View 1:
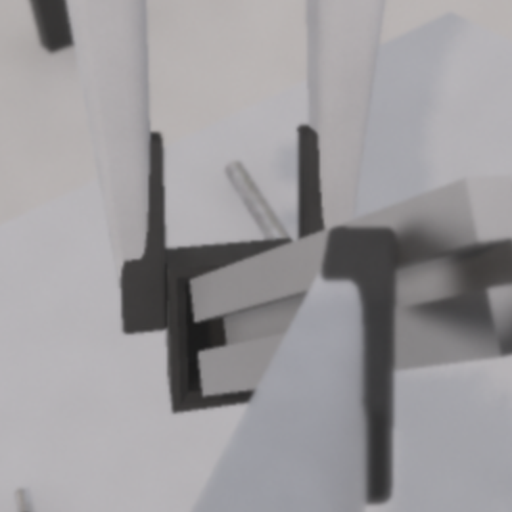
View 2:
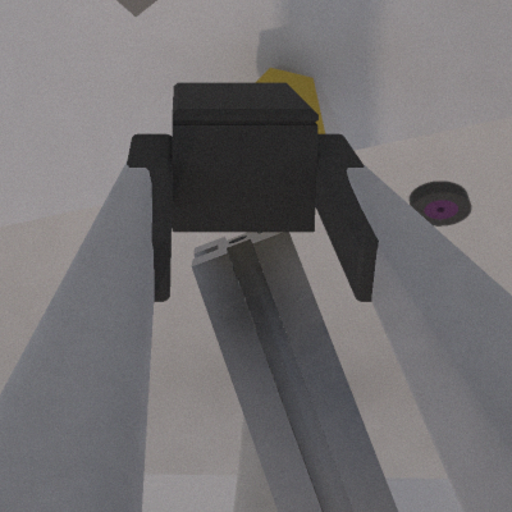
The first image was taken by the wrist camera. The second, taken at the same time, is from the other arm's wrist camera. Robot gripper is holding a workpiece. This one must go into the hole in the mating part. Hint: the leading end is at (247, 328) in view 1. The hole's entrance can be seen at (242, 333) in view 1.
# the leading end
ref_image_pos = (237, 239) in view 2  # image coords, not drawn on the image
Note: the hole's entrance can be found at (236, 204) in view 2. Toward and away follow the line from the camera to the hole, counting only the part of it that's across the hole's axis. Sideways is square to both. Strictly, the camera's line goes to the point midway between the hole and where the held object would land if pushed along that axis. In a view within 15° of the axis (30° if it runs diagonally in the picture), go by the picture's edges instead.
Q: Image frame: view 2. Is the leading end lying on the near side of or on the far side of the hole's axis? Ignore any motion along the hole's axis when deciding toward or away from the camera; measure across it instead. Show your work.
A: View 2: leading end at (237, 239), hole at (236, 204)
View 1: leading end at (247, 328), hole at (242, 333)
Let g be the gap along the axis, d the offset away from view 2's camera, and s the offset to the right in view 2
s ≈ 0.4 mm
In view 2 it looks 7.2 mm out along the axis: 0.92 g - 0.39 d = 7.2
In view 1 it looks -0.5 mm out along the axis: 0.29 g + 0.92 d + 0.25 s = -0.5
Solving: g = 6.7 mm, d = -2.8 mm
Final answer: Near side
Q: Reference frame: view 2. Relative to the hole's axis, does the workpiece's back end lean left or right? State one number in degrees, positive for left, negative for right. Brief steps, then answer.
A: Leading end at (237, 239)
50 mm back along its center line: (331, 492)
If it were straight, that would be at (234, 451)
The difference has a component of 92.3 px right
At about 4.89 px/mm, that's 92.3 / 4.89 = 18.9 mm
Its back end leans asin(18.9 / 50) = 22° that way, so its leading end points left
Final answer: -22
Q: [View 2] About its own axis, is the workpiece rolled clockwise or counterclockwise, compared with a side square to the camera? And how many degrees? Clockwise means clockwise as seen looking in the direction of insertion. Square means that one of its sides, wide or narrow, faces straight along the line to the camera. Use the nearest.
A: Counterclockwise, 1°
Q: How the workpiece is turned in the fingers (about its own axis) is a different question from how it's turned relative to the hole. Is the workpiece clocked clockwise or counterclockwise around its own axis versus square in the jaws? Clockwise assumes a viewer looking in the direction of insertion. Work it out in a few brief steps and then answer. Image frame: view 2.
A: Across its leading end, its midline runs from (193, 256) to (282, 222)
Square in the fingers, that would run from (193, 258) to (279, 221)
So it's rolled about 13° counterclockwise
Final answer: Counterclockwise
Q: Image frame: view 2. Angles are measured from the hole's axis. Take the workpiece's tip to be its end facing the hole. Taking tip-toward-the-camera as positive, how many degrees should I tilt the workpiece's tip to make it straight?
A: 17 degrees
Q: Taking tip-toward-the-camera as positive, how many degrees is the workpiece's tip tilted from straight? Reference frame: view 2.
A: -17 degrees
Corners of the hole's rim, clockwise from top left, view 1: (185, 285), (294, 274), (298, 380), (189, 395)
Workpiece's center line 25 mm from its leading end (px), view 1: (316, 311)
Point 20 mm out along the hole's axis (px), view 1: (257, 365)
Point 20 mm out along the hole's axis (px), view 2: (234, 291)
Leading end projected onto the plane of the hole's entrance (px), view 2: (238, 209)
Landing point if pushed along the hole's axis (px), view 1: (243, 319)
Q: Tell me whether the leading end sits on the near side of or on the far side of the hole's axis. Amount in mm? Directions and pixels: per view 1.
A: Near side, 2.5 mm
